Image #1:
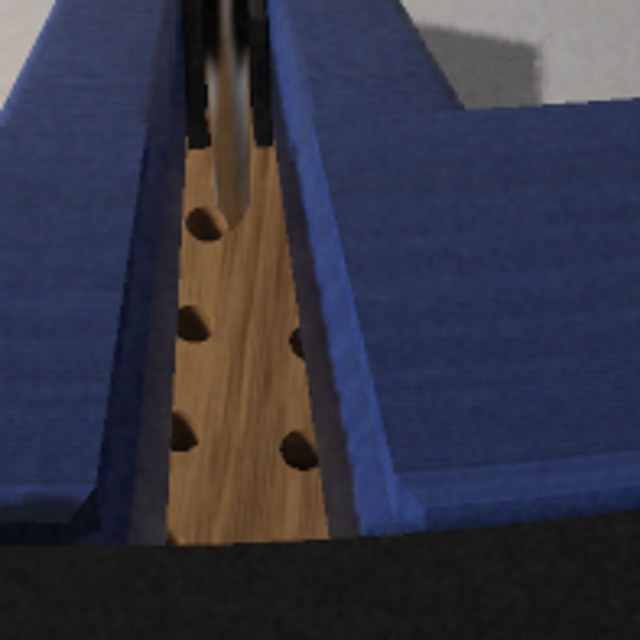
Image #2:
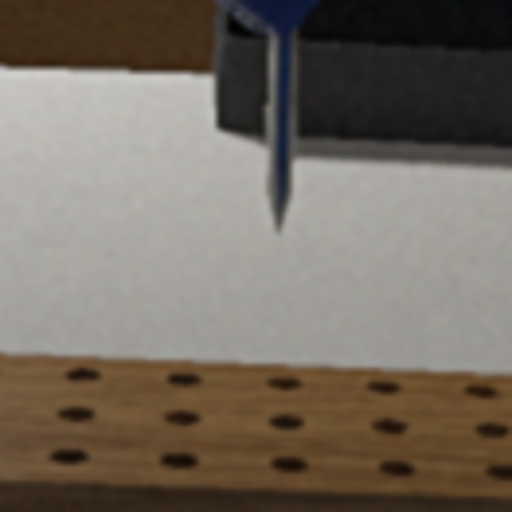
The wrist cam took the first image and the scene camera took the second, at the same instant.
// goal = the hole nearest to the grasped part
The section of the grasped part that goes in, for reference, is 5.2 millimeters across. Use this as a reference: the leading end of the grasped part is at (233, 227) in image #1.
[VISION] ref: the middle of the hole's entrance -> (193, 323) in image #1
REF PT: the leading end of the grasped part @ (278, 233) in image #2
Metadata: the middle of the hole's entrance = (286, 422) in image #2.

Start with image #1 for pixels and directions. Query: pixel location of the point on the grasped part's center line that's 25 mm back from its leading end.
(229, 131)

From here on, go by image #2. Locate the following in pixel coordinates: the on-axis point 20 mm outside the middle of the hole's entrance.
(293, 327)

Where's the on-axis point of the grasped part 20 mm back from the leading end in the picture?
(281, 129)

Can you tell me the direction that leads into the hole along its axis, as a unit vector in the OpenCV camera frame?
[-0.08, 0.96, 0.27]

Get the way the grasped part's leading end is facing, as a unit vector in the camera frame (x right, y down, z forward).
[-0.04, 1.00, 0.09]

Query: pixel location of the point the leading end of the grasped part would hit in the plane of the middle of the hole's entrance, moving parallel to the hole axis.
(266, 422)

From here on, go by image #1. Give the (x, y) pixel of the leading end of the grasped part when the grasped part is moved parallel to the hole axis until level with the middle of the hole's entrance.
(194, 345)

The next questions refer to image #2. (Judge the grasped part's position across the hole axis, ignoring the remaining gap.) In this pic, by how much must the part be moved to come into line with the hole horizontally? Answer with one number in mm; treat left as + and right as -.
-4 mm

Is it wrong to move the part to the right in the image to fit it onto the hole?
No

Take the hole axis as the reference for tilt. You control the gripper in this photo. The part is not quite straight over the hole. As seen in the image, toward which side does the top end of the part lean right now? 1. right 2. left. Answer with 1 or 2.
2

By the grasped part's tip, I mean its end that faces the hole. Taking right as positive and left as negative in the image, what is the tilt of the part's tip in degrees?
2°

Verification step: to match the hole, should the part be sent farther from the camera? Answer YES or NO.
YES

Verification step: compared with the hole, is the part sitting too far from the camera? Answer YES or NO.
NO

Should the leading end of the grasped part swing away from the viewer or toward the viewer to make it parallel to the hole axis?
away

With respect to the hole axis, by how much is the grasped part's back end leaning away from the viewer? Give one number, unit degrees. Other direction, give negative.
11
